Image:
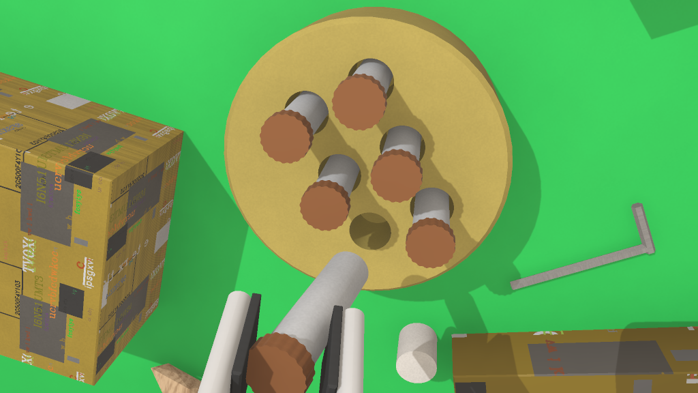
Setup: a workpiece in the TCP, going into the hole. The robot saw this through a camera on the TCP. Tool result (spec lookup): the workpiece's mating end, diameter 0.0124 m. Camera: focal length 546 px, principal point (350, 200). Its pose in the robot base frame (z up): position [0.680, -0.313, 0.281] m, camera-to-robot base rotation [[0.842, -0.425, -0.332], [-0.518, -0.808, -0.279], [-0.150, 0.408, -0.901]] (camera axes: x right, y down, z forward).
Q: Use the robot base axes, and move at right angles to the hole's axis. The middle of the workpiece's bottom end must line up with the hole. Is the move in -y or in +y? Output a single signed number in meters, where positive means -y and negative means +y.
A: +0.008

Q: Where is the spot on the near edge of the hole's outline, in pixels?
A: (375, 213)

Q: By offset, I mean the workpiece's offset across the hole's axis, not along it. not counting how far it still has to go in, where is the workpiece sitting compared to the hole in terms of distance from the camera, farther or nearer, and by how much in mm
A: nearer, 8 mm

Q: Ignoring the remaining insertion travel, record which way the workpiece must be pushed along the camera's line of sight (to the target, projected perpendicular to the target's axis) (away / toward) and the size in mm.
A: Away, 8 mm

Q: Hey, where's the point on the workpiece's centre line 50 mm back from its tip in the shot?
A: (277, 370)

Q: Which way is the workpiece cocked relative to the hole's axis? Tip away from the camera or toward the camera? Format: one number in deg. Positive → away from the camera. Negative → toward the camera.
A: +1

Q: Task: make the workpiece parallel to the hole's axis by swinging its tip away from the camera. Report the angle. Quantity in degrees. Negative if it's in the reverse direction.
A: -1

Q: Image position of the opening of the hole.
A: (370, 231)

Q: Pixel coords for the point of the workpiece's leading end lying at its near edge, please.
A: (353, 253)

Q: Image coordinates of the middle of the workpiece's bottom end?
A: (349, 268)

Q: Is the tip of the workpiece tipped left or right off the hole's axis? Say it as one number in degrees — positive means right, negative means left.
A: +10

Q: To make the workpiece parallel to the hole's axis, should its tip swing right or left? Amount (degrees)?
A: Left, 10°

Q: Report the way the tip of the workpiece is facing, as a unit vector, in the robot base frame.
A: [0.11, -0.14, -0.98]

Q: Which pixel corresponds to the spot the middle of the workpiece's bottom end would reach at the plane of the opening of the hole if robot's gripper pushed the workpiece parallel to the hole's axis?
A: (366, 211)

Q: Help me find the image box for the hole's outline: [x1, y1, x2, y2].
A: [349, 212, 391, 249]

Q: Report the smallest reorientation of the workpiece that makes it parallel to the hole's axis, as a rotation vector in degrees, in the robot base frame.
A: [8, 7, 0]

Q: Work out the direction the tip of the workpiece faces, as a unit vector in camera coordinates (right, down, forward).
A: [0.32, -0.34, 0.89]

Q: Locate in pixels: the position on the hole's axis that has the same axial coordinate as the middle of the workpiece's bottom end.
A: (354, 291)

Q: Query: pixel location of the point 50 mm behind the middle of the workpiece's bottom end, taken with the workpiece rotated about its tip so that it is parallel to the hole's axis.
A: (315, 387)

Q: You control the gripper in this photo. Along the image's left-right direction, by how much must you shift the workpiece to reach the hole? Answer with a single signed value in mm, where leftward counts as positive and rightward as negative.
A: -3 mm
